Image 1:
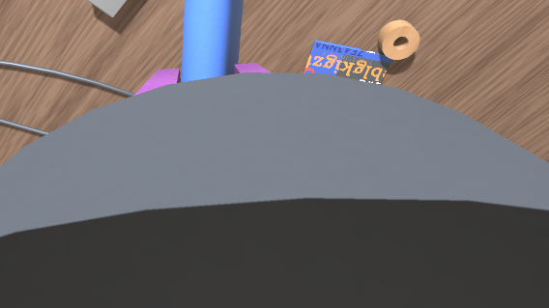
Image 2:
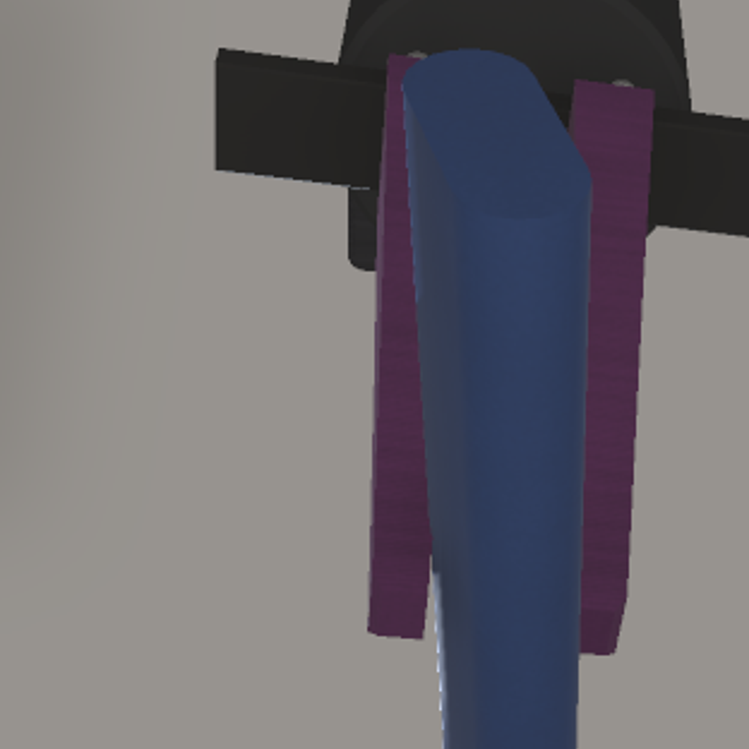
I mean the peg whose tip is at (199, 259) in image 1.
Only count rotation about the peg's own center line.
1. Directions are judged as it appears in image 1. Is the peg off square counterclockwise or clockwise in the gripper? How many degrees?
clockwise, 18°

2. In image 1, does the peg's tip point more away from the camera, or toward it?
away

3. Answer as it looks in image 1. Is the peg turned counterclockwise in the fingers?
no

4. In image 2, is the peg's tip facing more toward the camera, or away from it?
toward

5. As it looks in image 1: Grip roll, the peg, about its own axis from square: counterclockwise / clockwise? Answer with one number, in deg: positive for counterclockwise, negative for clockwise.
-18
